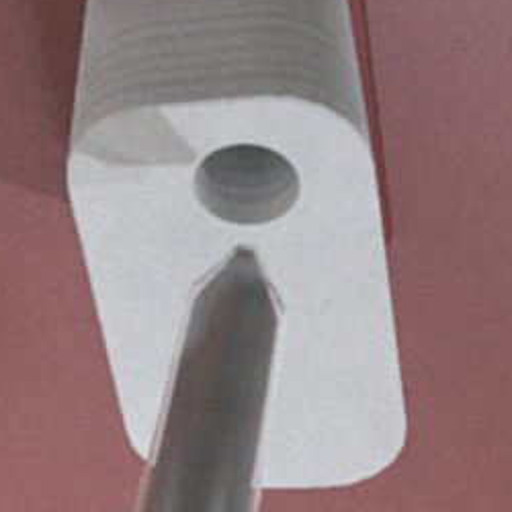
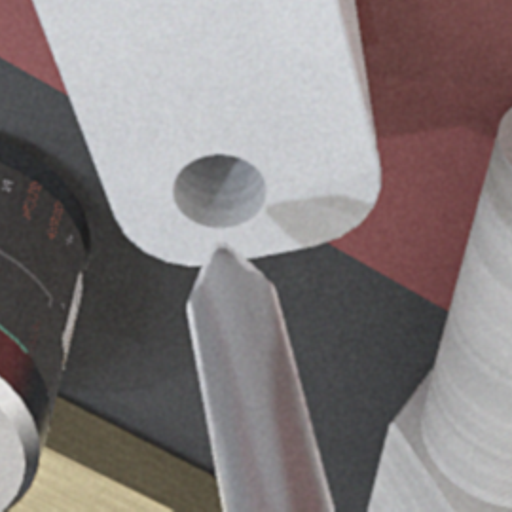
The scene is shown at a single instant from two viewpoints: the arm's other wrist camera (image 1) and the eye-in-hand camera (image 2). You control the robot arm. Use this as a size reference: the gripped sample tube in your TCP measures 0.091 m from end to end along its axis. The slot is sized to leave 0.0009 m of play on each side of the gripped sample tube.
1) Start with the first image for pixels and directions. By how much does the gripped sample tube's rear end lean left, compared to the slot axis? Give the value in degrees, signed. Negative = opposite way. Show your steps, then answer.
Tip at [247, 251]
30 mm back along its center line: [204, 465]
If it were straight, that would be at [256, 475]
The difference has a component of 51.8 px left
At about 11.11 px/mm, that's 51.8 / 11.11 = 4.7 mm
Its rear end leans asin(4.7 / 30) = 9° that way, so its tip points right
=> +9
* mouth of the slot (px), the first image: [246, 185]
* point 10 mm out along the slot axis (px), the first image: [248, 243]
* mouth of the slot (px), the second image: [219, 191]
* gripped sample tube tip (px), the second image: [220, 249]
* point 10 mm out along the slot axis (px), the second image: [218, 244]
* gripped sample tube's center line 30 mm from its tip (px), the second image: [263, 445]
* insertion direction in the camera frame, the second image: [0.00, -0.48, 0.88]
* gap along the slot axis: 11.1 mm
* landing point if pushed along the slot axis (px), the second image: [221, 190]
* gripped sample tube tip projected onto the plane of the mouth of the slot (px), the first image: [244, 185]
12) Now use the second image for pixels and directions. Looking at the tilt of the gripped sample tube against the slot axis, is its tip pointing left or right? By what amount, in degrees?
left, 9°
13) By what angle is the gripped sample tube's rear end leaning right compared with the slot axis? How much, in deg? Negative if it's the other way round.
+9
